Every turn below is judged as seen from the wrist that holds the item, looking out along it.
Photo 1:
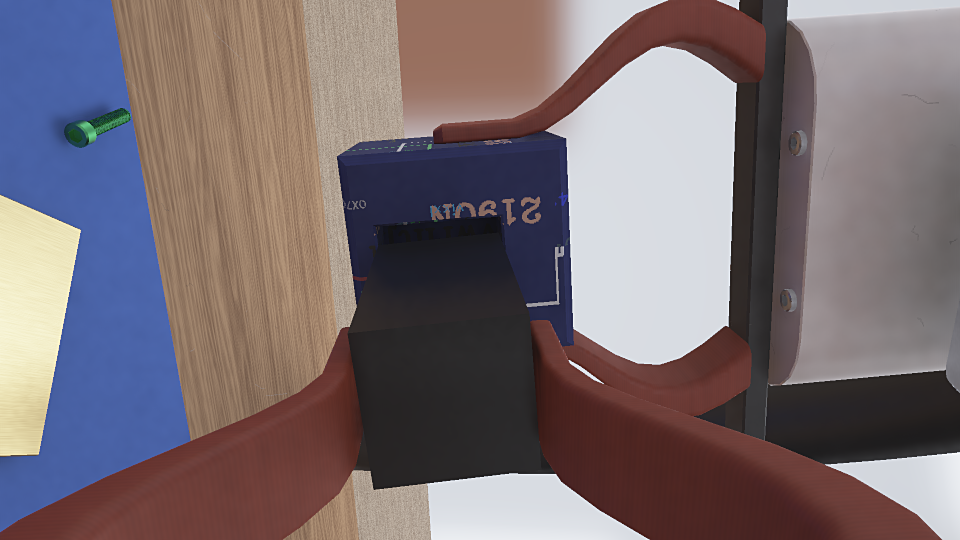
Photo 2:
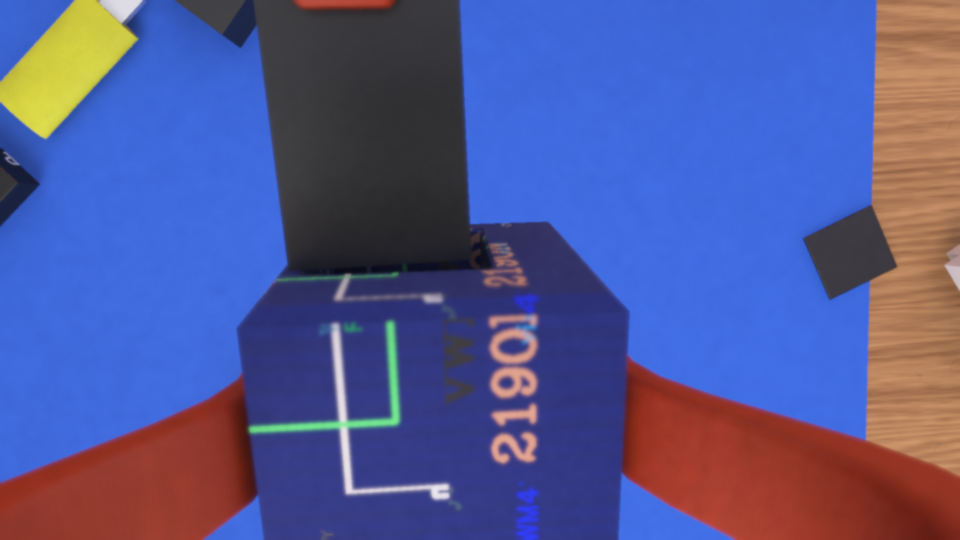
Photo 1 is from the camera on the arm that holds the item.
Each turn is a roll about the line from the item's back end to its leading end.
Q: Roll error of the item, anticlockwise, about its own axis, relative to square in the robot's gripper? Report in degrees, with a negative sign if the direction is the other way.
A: 5
